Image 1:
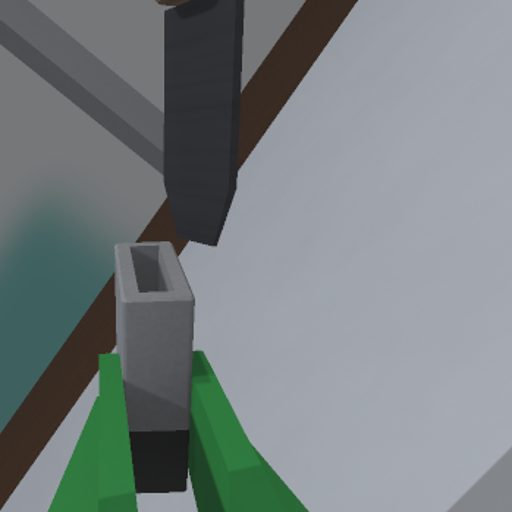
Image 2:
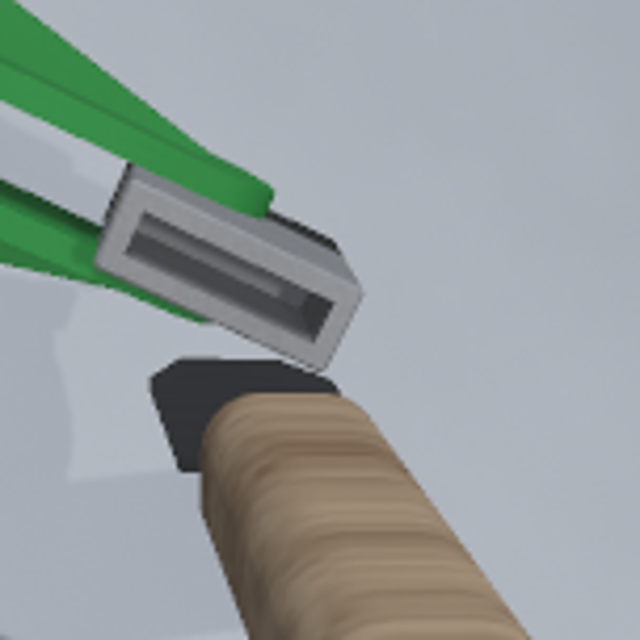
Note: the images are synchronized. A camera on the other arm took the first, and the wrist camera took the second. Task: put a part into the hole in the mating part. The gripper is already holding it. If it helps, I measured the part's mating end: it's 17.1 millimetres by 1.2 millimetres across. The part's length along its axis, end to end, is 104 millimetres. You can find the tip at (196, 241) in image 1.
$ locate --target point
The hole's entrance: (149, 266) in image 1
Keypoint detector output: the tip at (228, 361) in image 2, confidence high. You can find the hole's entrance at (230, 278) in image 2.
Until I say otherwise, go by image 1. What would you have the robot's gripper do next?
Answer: Swing the part's rear end 7° toward the viewer, pivoting on its tip. Twist it 23° clockwise, as seen from its rear end. Move the part 6.5 mm to the left and 4.0 mm toward the viewer. Then guide it straight in.

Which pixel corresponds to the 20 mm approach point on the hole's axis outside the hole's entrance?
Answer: (150, 118)

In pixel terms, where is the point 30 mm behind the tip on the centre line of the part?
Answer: (200, 10)

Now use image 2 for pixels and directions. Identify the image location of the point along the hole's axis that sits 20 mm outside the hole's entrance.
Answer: (238, 319)

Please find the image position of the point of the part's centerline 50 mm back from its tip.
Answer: (328, 547)

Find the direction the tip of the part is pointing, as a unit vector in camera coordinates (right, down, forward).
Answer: [-0.15, -0.42, 0.89]

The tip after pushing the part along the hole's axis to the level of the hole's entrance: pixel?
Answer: (227, 356)

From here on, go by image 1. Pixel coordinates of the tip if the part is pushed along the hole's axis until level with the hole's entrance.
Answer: (195, 258)
